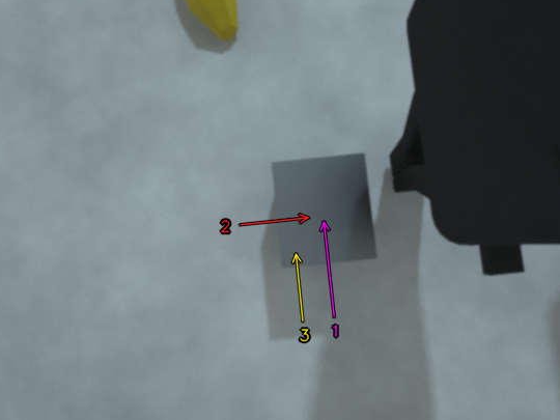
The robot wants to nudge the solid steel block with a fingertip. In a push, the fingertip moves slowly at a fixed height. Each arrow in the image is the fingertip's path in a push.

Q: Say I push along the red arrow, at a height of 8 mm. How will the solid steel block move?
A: It slides along with almost no turn.

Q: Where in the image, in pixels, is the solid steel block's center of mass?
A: (322, 213)
